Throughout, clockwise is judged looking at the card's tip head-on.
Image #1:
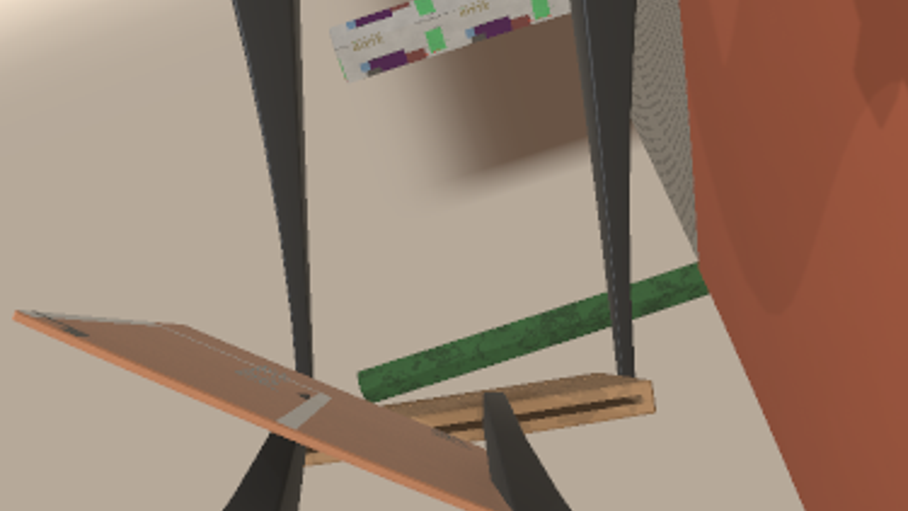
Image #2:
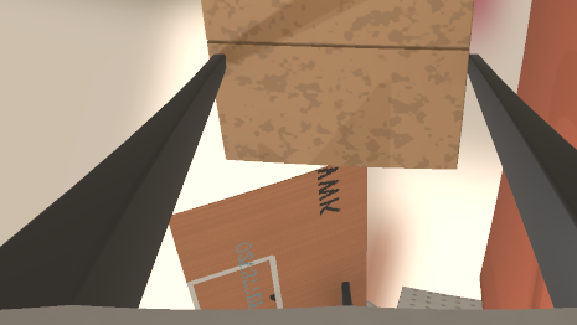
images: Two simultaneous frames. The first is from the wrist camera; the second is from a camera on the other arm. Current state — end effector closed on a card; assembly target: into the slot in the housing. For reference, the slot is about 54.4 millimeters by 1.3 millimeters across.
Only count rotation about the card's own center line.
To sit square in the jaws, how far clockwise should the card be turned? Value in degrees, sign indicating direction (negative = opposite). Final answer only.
23
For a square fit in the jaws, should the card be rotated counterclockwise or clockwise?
clockwise
